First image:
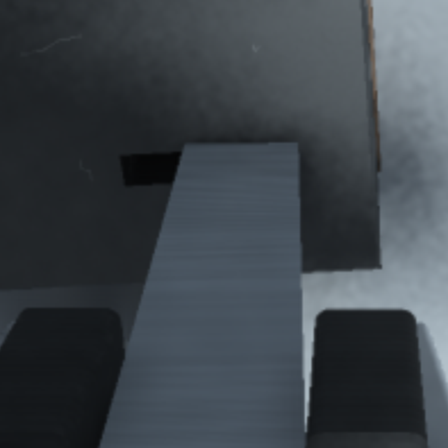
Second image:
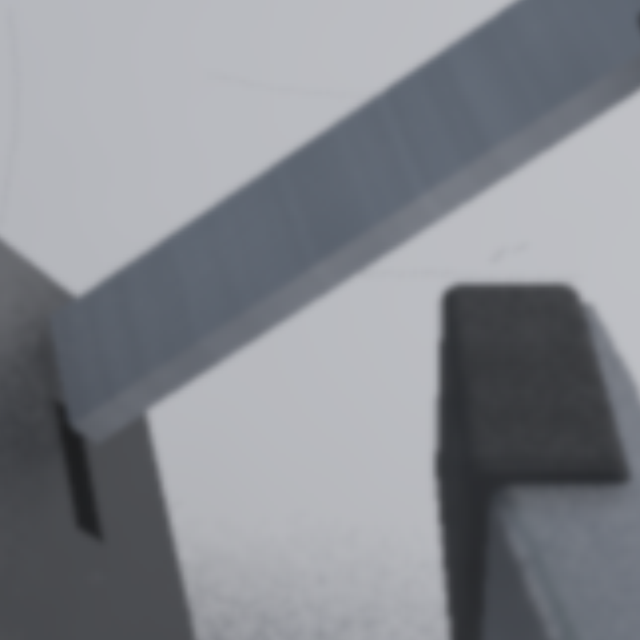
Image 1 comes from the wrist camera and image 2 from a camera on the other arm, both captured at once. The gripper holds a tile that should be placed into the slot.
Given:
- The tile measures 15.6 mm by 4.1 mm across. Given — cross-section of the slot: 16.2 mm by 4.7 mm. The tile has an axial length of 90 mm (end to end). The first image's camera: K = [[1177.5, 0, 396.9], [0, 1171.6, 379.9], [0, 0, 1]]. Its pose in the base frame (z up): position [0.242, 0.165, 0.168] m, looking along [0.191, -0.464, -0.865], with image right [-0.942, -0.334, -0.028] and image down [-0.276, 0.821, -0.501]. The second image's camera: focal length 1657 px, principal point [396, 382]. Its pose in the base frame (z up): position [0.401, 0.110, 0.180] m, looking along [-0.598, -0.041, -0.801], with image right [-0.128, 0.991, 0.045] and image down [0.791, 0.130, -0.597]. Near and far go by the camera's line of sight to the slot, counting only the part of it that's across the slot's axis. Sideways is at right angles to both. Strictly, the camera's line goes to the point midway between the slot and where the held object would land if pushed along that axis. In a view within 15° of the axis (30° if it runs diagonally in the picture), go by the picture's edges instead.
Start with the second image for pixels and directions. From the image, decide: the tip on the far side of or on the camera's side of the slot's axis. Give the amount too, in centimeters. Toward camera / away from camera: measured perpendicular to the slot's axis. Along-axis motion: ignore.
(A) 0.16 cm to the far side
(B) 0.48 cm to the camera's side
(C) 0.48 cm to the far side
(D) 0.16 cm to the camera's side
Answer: C
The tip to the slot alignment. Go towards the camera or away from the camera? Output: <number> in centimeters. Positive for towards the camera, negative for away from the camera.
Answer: 0.48
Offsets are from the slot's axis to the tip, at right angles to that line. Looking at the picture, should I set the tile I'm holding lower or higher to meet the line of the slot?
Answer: lower
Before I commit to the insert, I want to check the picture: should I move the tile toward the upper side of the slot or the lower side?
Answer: Move it toward the lower side in the picture.
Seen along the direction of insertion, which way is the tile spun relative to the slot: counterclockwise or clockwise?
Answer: It's spun clockwise.
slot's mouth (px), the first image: [178, 167]
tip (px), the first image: [242, 157]
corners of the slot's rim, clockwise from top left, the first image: [119, 155], [233, 148], [237, 180], [124, 186]
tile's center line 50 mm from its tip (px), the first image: [225, 298]
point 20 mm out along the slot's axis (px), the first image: [157, 219]
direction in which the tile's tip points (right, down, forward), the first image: [-0.08, -0.46, 0.89]
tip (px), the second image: [71, 379]
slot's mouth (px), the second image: [78, 469]
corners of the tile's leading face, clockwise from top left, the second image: [48, 316], [73, 335], [96, 444], [69, 426]
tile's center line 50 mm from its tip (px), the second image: [476, 110]
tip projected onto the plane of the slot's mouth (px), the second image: [54, 388]
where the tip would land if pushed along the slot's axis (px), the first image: [243, 152]
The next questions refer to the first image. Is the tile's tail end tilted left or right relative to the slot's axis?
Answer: right
